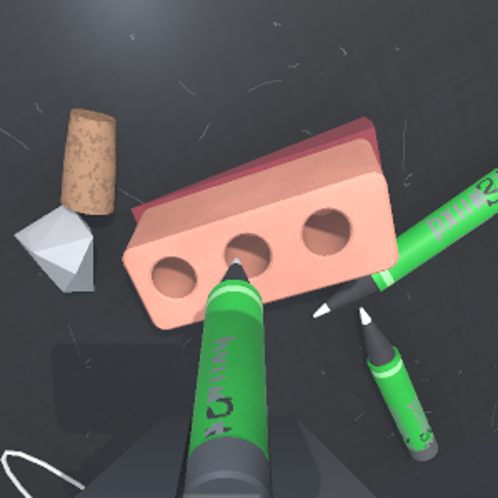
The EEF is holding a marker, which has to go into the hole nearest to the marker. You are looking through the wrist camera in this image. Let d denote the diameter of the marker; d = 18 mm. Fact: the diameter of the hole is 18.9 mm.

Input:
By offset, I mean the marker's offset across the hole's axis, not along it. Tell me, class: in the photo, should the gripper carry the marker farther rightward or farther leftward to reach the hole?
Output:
It should carry it farther rightward.

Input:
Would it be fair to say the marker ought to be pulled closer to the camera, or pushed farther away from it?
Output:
pushed

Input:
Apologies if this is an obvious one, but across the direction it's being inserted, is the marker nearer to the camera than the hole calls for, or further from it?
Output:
nearer

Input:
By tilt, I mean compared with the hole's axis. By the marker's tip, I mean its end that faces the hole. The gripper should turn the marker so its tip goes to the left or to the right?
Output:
So the tip goes to the right.

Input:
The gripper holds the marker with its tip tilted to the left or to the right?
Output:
The tip is tilted to the left.

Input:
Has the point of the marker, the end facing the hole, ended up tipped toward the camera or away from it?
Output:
Away from it

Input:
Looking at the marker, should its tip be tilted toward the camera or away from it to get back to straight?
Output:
toward
